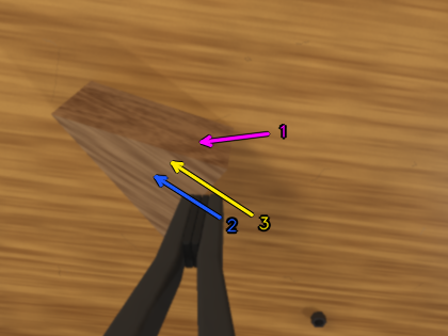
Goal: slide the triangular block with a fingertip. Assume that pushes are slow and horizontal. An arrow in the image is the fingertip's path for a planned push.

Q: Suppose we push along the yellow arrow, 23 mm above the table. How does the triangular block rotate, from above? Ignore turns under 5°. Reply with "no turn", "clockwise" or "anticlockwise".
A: no turn
